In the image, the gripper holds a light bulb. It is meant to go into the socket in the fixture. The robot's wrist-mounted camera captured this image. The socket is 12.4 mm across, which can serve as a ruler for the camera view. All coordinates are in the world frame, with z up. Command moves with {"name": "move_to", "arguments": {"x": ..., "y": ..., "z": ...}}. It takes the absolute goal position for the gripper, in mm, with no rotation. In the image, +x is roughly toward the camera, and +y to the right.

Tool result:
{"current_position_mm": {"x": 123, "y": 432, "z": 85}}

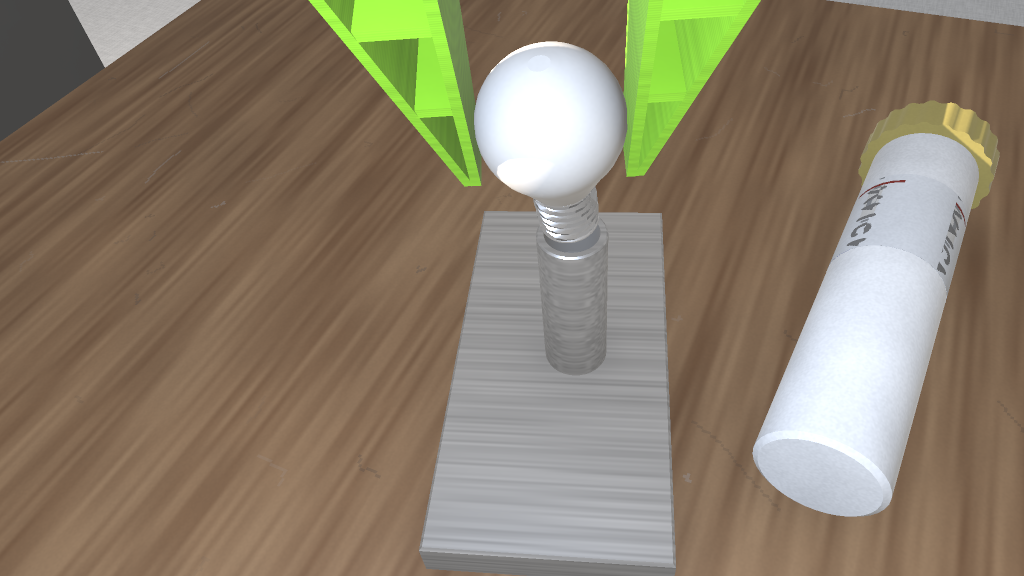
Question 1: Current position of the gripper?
{"x": 123, "y": 432, "z": 85}
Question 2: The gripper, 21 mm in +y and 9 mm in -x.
{"name": "move_to", "arguments": {"x": 114, "y": 453, "z": 85}}
